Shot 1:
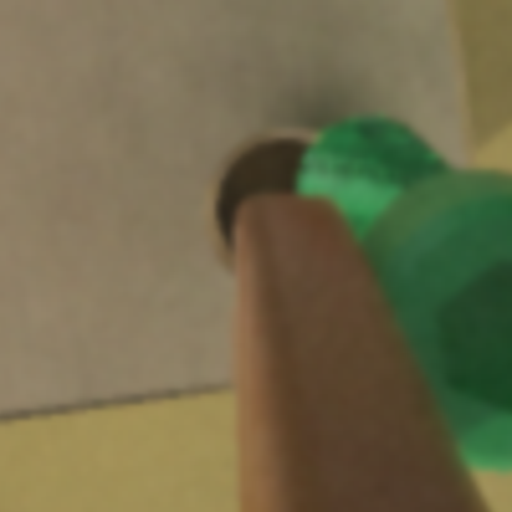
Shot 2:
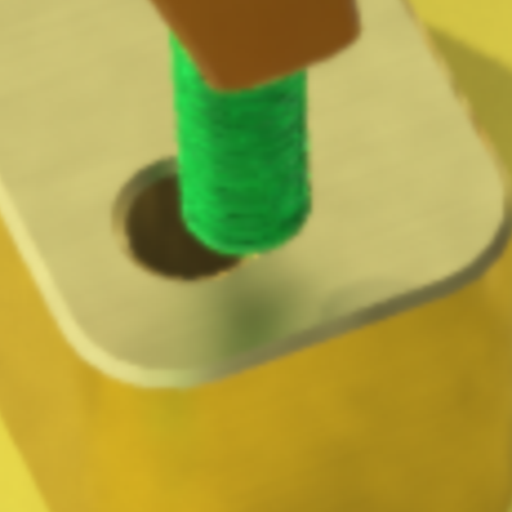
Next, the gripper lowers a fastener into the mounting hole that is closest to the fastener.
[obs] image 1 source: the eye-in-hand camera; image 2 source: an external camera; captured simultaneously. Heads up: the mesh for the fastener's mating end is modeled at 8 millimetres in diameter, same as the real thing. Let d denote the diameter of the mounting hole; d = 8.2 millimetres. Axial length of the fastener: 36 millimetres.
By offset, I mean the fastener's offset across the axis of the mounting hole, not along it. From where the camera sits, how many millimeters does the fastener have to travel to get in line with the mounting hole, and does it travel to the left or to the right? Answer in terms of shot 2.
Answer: 3.4 mm, to the left

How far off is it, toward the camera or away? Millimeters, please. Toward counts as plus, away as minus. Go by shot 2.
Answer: +3.1 mm

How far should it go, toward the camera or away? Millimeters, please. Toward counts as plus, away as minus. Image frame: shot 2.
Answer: -3.1 mm
